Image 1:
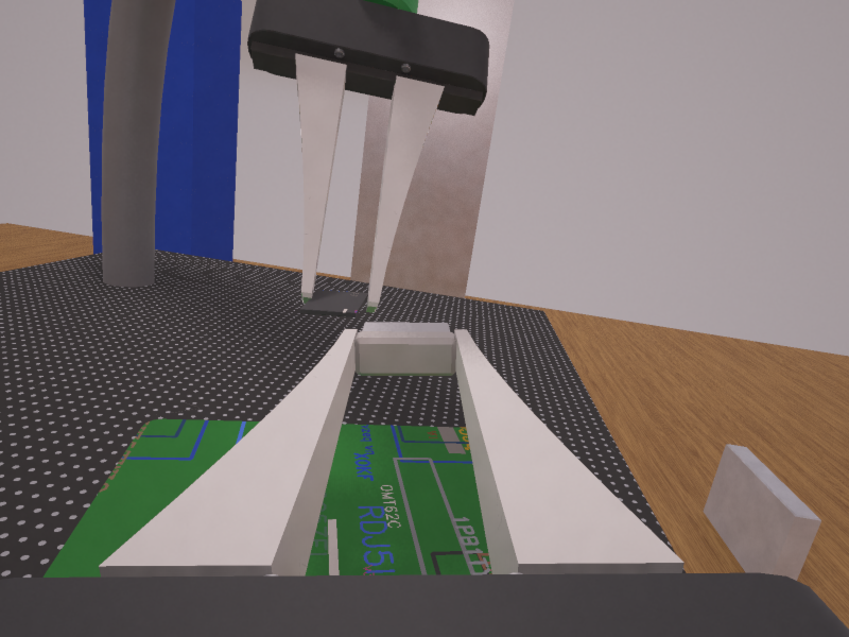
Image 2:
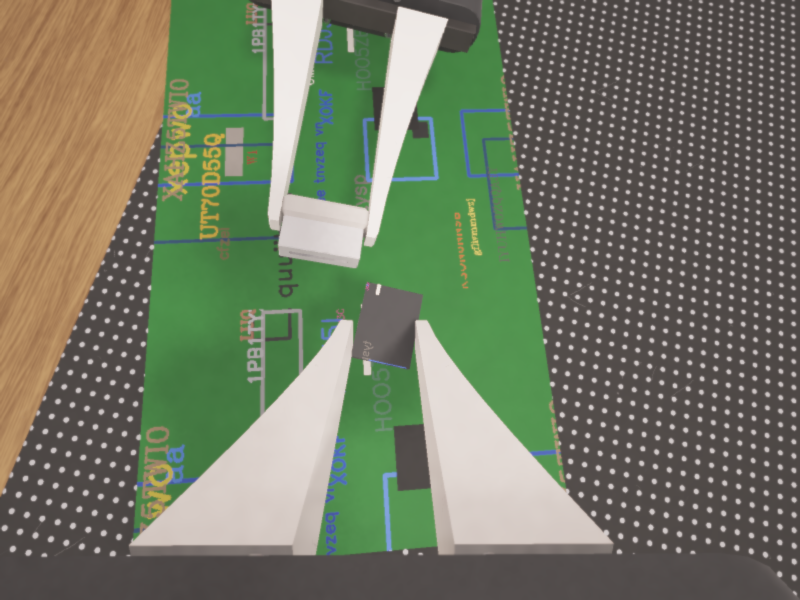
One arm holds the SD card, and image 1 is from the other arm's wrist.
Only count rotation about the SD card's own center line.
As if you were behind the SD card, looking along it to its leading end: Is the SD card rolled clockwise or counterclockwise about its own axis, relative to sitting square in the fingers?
Clockwise
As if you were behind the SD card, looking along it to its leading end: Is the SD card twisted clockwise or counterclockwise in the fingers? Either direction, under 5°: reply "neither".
Clockwise
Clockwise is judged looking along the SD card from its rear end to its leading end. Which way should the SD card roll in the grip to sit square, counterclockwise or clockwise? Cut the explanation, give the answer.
Counterclockwise
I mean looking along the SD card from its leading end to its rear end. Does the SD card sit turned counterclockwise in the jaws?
Yes
